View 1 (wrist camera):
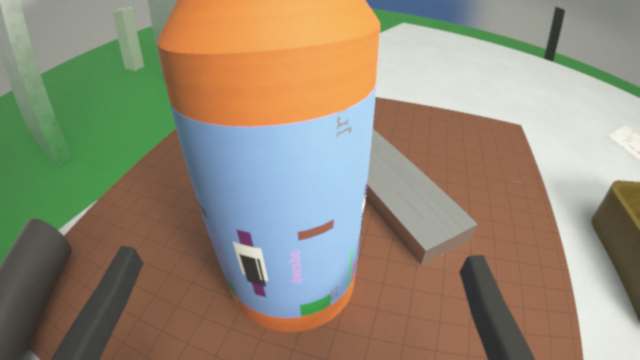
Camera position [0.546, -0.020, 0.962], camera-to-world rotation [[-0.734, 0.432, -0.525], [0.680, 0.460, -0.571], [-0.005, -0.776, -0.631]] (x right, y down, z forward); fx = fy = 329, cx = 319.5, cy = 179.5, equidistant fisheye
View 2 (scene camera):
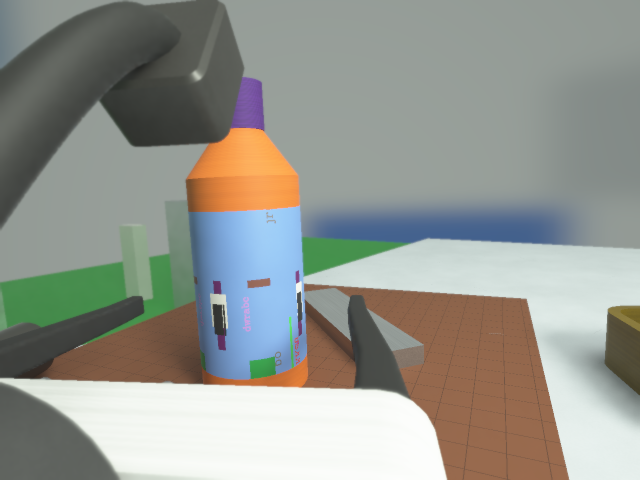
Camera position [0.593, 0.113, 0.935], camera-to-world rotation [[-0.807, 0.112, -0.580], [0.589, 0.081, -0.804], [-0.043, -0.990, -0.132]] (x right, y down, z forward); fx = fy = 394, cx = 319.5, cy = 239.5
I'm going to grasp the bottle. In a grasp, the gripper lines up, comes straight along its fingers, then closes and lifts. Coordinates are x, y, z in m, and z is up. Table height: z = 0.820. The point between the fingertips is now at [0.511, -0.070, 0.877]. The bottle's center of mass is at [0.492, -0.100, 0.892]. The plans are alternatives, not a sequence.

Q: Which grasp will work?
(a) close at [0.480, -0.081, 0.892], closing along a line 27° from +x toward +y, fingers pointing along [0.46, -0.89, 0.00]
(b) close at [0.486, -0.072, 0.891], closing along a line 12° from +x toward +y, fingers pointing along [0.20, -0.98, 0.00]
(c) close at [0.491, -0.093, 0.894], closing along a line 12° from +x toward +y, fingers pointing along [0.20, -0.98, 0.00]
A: (c)
